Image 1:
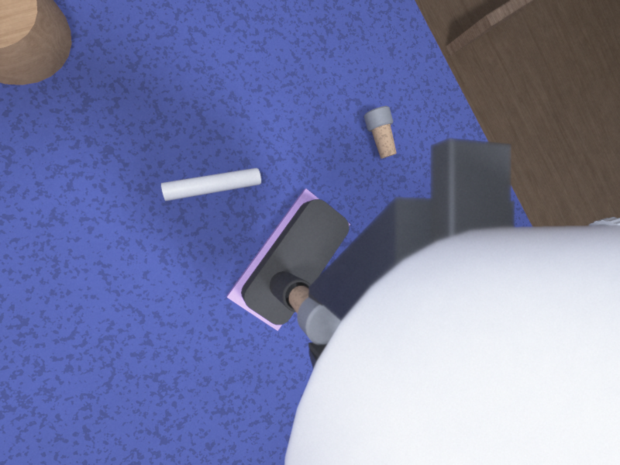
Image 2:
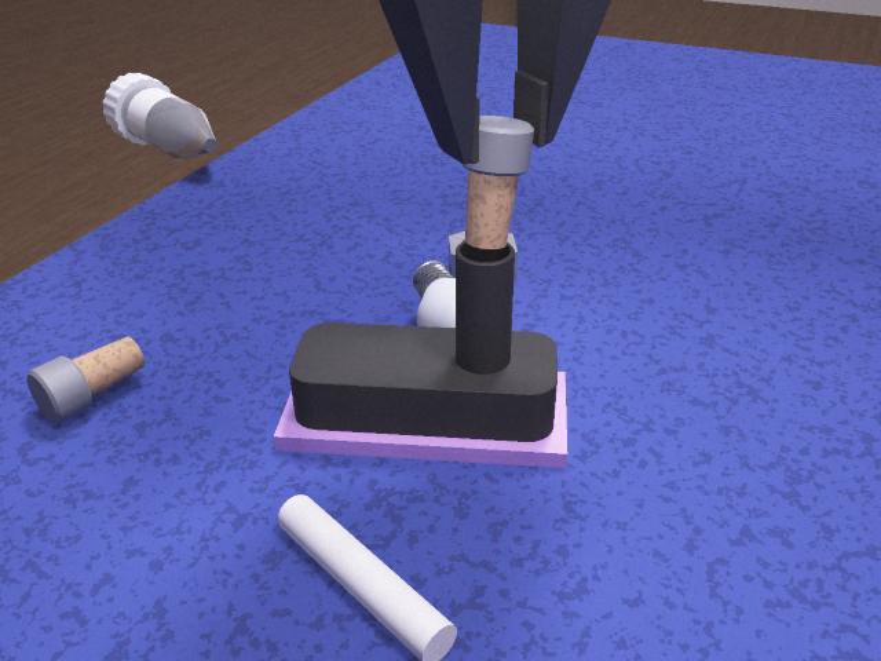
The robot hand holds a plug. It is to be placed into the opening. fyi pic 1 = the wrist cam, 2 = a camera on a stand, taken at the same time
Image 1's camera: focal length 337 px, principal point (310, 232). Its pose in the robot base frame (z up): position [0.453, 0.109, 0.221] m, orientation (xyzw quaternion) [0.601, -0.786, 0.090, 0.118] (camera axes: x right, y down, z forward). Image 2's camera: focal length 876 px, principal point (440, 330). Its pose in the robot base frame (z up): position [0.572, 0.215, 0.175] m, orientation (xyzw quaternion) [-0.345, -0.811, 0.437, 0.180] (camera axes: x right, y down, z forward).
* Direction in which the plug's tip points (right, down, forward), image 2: [-0.09, 0.91, 0.41]
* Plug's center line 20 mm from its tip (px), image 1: (315, 312)
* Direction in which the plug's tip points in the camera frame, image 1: [-0.37, -0.16, 0.91]
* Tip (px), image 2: (485, 242)
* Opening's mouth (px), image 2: (485, 250)
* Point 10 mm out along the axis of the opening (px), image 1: (304, 299)
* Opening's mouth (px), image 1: (299, 296)
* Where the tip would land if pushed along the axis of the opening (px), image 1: (298, 296)
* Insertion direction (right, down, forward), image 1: [-0.29, 0.00, 0.96]
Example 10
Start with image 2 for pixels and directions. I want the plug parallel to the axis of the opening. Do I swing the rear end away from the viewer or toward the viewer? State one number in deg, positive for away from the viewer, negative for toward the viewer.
-9
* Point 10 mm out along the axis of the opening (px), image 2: (485, 217)
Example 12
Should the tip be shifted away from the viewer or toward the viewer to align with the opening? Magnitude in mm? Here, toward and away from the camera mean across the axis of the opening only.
Away, 0.2 mm
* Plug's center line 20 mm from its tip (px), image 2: (493, 170)
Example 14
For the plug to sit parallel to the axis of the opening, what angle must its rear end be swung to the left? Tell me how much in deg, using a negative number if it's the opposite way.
5
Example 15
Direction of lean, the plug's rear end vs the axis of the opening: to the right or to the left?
Right
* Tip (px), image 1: (299, 297)
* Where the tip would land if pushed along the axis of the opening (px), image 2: (485, 250)
